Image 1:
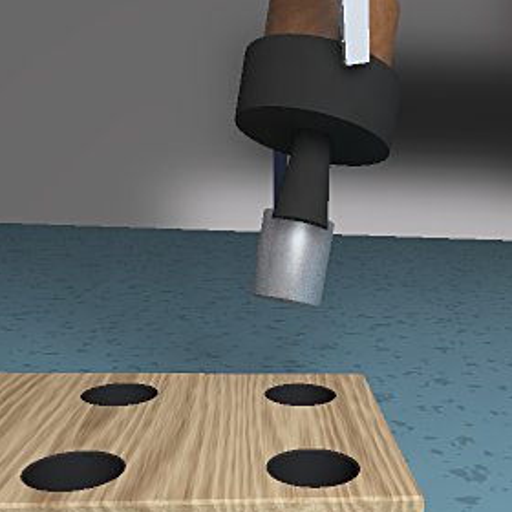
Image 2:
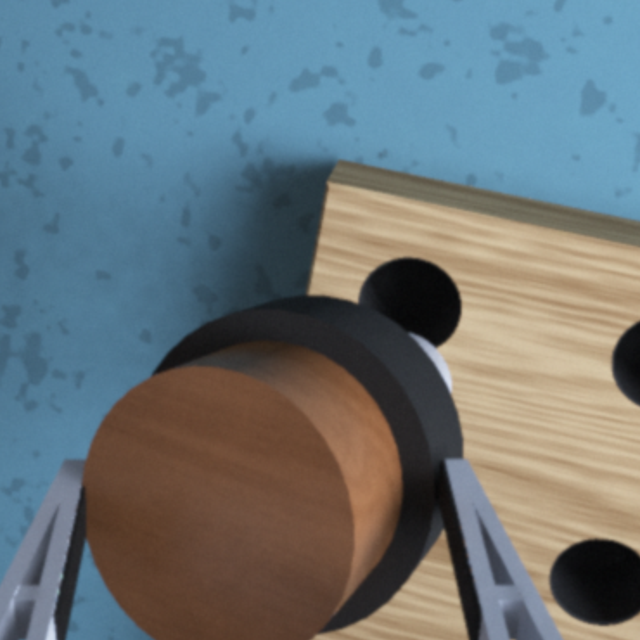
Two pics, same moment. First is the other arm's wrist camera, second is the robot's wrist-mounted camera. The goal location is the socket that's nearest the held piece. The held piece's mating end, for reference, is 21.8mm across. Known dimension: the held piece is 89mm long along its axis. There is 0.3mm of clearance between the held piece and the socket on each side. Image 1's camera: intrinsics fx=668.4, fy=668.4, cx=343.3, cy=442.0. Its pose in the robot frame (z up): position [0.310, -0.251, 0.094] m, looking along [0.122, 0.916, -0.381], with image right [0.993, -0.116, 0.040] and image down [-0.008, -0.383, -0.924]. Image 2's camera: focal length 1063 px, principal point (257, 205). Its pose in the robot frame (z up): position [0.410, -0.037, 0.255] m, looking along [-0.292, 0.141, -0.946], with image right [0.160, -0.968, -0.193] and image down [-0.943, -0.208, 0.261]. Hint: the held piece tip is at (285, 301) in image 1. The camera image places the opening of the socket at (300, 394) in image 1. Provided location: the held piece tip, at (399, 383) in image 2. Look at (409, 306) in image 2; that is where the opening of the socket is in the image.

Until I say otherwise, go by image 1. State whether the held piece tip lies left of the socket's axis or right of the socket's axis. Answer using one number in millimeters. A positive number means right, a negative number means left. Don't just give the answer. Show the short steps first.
Tip at (285, 301), socket at (300, 394)
Gap along the axis ≈ 30.7 mm
Pushed straight in, it lands at (284, 395)
Its miss has a component of 15.7 px left
Scale that way ≈ 3.04 px/mm
Offset = 15.7 / 3.04 = 5.2 mm
Final answer: -5.2

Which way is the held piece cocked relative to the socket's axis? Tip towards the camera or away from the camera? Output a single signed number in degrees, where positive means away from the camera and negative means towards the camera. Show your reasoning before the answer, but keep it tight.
If it were straight, the held piece would be seen about 79° from end-on
It's seen about 94° from end-on
Its back end leans 94 - 79 = 15° away from the camera, so its tip points towards the camera
Final answer: -15

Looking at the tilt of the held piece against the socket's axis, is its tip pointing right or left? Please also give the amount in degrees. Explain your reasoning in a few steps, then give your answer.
Tip at (285, 301)
50 mm back along its center line: (313, 135)
If it were straight, that would be at (286, 123)
The difference has a component of 27.5 px right
At about 3.43 px/mm, that's 27.5 / 3.43 = 8.0 mm
Its back end leans asin(8.0 / 50) = 9° that way, so its tip points left
Final answer: left, 9 degrees

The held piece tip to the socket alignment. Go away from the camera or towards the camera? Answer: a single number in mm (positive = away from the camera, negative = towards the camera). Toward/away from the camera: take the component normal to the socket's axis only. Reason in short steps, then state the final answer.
Image 1: tip at (285, 301), socket at (300, 394)
Image 2: tip at (399, 383), socket at (409, 306)
Let g be the gap along the axis, d the offset away from image 1's camera, and s the offset to the right in image 1
s ≈ -5.2 mm
In image 1 it looks 28.7 mm out along the axis: 0.95 g + 0.32 d = 28.7
In image 2 it looks 0.6 mm across the axis (right is positive): -1.0 d + 0.1 s = 0.6
Solving: g = 30.6 mm, d = -1.1 mm
Final answer: 1.1
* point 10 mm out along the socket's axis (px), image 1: (300, 364)
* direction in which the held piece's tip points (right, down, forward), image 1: [-0.18, 0.98, 0.12]
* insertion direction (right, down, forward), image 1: [-0.04, 0.92, 0.38]
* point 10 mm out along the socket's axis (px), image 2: (406, 322)
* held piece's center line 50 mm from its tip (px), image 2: (315, 443)
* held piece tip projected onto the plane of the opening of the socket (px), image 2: (408, 327)
